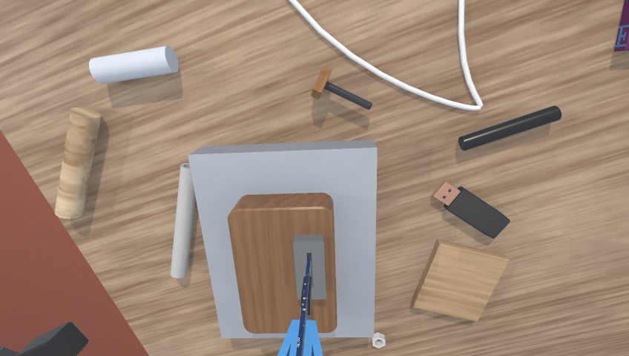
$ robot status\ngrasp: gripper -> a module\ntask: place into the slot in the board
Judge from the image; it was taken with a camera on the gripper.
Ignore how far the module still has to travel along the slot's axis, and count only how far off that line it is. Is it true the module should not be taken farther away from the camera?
No

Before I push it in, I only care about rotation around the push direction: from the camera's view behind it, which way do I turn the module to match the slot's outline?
Counterclockwise

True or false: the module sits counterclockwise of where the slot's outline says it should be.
False.

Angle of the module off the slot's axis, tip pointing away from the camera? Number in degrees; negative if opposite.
2.4
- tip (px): x=308, y=277
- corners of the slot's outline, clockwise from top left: x=306, y=253, x=311, y=253, x=313, y=289, x=309, y=289
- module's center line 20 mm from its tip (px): x=306, y=305
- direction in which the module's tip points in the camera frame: [0.04, -0.28, 0.96]
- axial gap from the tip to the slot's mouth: 11.5 mm
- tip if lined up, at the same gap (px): x=309, y=285
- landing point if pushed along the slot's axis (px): x=310, y=264
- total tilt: 2.4°
